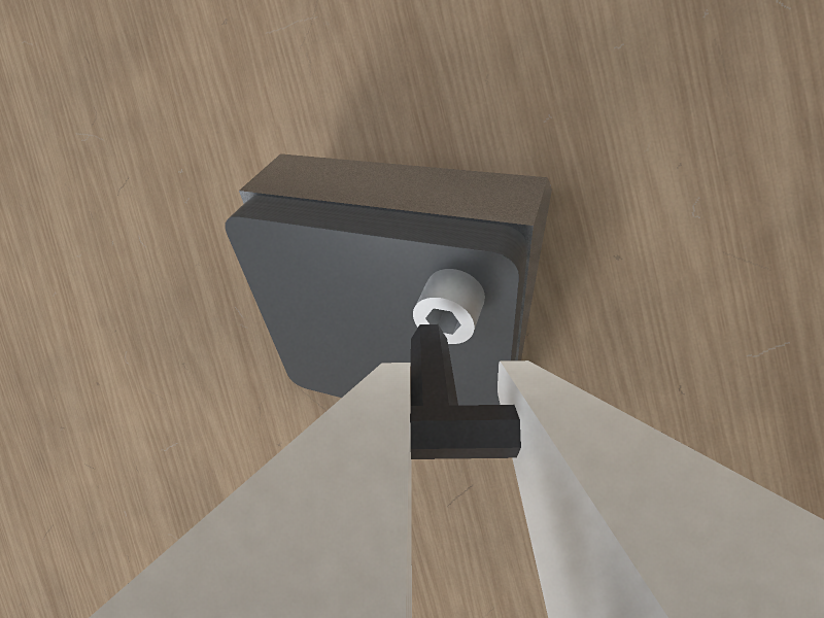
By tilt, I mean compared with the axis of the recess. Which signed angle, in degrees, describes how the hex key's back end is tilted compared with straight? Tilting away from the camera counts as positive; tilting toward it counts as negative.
-28°
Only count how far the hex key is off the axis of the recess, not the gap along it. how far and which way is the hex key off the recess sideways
2 mm left
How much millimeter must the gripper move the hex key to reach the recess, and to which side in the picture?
2 mm to the right
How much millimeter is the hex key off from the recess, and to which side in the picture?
2 mm to the left
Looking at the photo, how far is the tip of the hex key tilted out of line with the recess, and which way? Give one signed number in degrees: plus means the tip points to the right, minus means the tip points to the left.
-12°
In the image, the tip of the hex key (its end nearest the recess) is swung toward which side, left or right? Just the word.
left
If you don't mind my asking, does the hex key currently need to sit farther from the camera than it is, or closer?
farther
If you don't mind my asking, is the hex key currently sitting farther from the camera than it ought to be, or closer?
closer
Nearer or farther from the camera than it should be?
nearer
